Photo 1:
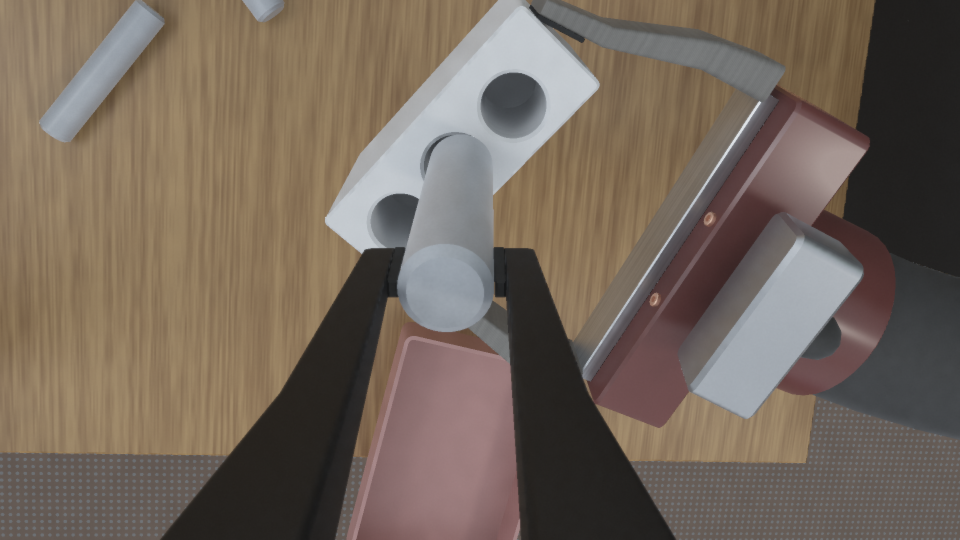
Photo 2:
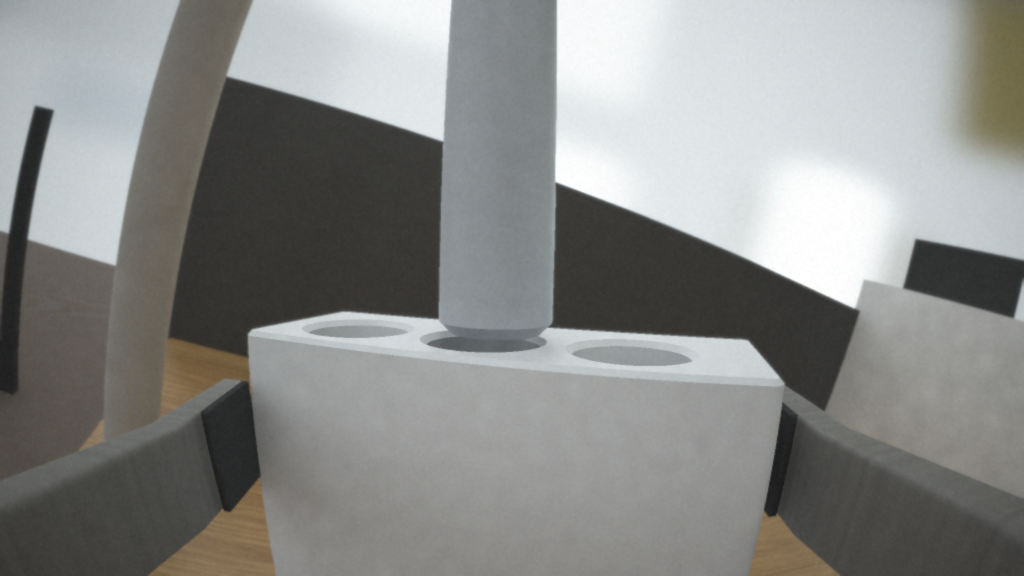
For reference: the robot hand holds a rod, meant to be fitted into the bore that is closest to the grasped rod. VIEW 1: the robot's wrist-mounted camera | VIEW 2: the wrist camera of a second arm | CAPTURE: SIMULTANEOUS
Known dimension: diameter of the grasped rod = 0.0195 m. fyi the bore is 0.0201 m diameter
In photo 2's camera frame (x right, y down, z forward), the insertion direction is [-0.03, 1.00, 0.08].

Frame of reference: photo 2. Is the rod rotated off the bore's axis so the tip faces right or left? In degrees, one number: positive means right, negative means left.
+0.3

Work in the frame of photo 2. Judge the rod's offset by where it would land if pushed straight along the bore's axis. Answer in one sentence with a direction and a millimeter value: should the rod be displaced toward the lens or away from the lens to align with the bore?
It should be displaced 1.0 mm away from the lens.

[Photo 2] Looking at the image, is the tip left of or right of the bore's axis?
Right

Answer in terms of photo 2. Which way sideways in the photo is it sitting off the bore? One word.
right

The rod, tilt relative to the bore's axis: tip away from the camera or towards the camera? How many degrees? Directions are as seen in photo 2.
Towards, 0.7 deg
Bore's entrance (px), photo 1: [455, 167]
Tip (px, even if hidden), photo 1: [461, 163]
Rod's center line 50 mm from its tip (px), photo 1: [454, 218]
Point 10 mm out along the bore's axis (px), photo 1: [454, 176]
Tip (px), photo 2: [495, 332]
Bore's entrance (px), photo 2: [483, 339]
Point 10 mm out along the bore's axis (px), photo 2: [484, 282]
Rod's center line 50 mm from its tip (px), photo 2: [502, 51]
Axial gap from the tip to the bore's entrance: 1.5 mm
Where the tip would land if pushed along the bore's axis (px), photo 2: [495, 340]
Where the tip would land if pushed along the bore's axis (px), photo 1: [461, 162]

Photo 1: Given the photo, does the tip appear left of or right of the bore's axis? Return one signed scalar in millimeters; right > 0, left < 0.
+1.6

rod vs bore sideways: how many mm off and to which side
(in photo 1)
1.6 mm, right
